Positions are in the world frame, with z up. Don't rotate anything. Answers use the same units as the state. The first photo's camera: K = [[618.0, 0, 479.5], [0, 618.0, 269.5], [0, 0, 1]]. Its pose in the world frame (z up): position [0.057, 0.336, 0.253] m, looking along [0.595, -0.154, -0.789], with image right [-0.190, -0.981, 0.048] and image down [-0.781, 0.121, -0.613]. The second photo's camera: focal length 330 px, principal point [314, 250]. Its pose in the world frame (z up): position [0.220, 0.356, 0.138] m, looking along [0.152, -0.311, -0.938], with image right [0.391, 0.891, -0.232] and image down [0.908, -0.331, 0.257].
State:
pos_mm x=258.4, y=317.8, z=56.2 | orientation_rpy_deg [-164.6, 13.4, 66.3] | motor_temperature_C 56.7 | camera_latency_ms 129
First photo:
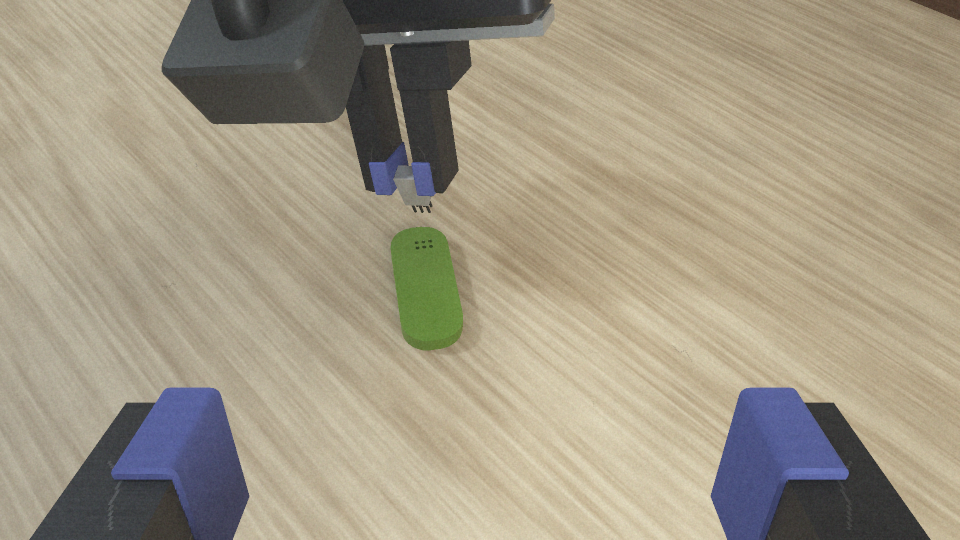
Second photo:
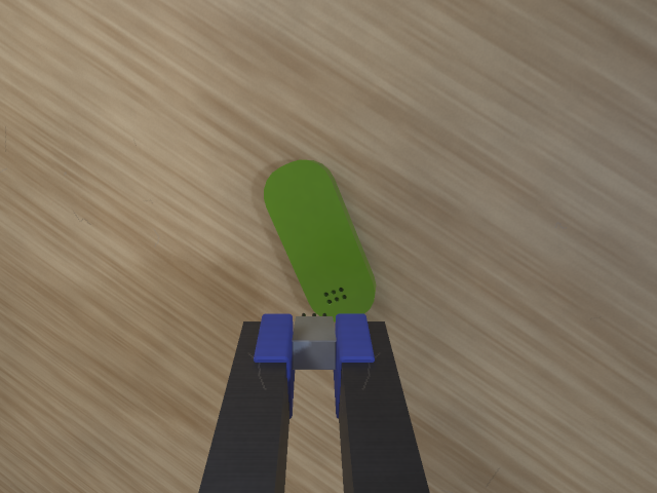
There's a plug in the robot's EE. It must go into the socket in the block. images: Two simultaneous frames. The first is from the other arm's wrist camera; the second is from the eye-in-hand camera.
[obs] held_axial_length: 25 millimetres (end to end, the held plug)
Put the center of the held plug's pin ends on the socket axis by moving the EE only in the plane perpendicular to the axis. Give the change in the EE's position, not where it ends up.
x=4.4, y=-0.1, z=0.0

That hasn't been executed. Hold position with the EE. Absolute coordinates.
x=258.4, y=317.8, z=56.2

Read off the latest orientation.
[-164.6, 13.4, 66.3]
